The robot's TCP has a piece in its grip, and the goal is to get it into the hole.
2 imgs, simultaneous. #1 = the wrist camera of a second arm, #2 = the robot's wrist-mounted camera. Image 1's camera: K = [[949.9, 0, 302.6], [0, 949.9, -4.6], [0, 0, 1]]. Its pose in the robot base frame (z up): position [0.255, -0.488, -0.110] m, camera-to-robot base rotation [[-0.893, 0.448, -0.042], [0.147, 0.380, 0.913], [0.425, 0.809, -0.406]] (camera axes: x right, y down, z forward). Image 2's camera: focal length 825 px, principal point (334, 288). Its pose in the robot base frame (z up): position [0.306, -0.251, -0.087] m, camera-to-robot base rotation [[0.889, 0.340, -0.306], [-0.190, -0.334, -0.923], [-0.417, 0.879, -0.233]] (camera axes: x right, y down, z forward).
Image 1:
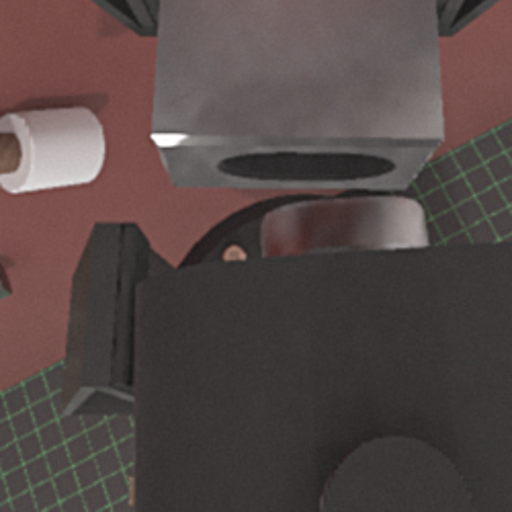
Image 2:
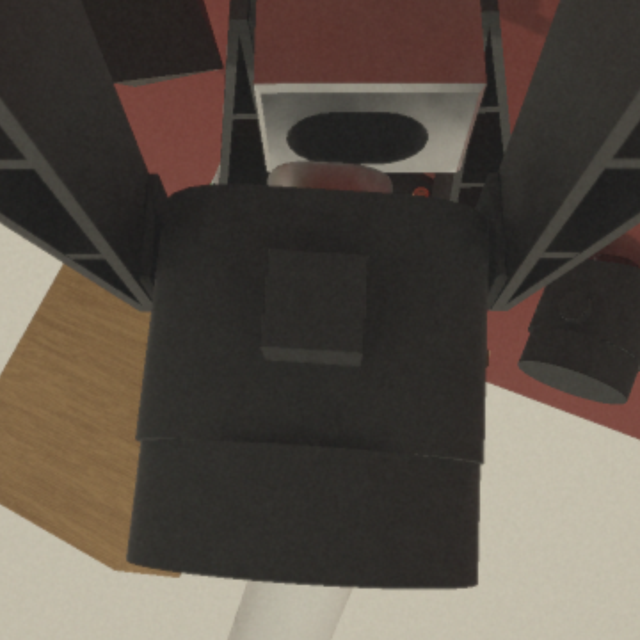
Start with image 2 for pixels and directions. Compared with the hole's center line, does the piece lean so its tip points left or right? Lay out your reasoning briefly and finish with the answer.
Tip at (330, 178)
50 mm back along its center line: (307, 493)
If it were straight, that would be at (331, 492)
The difference has a component of 24.9 px left
At about 6.87 px/mm, that's 24.9 / 6.87 = 3.6 mm
Its rear end leans asin(3.6 / 50) = 4° that way, so its tip points right
So: right
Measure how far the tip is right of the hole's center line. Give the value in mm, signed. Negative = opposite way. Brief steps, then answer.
Tip at (330, 178), hole at (357, 139)
Gap along the axis ≈ 6.2 mm
Pushed straight in, it lands at (330, 145)
Its miss has a component of 26.7 px left
Scale that way ≈ 6.07 px/mm
Offset = 26.7 / 6.07 = 4.4 mm
So: -4.4
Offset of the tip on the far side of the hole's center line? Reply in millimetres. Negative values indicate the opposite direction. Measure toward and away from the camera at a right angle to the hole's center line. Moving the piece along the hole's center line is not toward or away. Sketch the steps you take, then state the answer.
Image 2: tip at (330, 178), hole at (357, 139)
Image 1: tip at (342, 213), hole at (306, 167)
Let g be the gap along the axis, d the offset away from image 2's camera, and s the offset to the right in image 2
s ≈ -4.4 mm
In image 2 it looks 6.2 mm out along the axis: 0.86 g + 0.5 d + 0.01 s = 6.2
In image 1 it looks 5.7 mm out along the axis: 0.98 g - 0.21 d - 0.01 s = 5.7
Solving: g = 6.2 mm, d = 1.9 mm
So: +1.9
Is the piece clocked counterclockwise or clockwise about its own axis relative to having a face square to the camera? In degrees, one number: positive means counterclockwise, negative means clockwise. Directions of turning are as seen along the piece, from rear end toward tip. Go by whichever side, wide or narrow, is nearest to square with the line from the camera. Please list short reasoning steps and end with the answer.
Across its tip, its midline runs from (272, 175) to (389, 182)
Square to the camera, that would run from (272, 174) to (389, 183)
So it's rolled about 2° counterclockwise
So: +2
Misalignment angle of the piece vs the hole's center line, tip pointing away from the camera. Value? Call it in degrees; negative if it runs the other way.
-5
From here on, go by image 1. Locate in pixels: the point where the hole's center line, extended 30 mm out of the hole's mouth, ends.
(306, 422)
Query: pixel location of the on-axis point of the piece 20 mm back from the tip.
(358, 385)
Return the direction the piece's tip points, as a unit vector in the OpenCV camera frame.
[-0.08, -0.88, 0.47]
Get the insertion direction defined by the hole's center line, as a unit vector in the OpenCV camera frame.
[0.00, -0.92, 0.38]
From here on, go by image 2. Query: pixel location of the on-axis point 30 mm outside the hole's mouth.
(360, 313)
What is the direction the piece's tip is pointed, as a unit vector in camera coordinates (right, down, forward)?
[0.07, -0.97, 0.25]
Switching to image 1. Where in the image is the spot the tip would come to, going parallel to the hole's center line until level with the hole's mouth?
(341, 164)
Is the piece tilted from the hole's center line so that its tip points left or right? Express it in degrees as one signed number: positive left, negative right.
+4
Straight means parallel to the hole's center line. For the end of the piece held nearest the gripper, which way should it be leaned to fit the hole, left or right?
left
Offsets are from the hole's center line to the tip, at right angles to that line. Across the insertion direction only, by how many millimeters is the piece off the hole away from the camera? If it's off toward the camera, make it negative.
-1.5 mm
